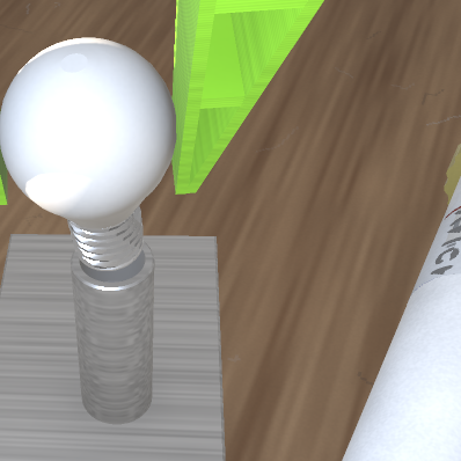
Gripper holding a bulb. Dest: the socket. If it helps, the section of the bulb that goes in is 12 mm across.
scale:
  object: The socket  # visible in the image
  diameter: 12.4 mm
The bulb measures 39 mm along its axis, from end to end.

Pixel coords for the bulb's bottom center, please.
[109, 244]
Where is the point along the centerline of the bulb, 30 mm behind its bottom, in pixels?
[84, 115]
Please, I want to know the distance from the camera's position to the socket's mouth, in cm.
16.4 cm
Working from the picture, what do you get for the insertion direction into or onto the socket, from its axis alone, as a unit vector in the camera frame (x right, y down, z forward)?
[0.07, 0.67, 0.74]
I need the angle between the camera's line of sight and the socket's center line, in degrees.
46°
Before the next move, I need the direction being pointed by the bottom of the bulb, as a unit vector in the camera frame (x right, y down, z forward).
[0.17, 0.52, 0.83]
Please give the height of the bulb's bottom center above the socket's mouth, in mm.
13.5 mm
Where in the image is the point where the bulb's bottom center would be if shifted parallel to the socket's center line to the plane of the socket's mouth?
[111, 299]
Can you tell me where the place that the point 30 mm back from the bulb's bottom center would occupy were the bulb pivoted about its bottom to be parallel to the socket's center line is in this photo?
[104, 89]
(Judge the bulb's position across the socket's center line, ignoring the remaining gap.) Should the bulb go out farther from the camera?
Yes
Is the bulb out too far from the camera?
No
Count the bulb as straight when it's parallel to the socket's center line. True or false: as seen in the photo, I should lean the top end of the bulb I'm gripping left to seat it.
False
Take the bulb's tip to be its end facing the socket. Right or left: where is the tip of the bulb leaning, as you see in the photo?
right
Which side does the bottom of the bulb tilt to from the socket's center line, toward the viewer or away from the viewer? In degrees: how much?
away, 10°
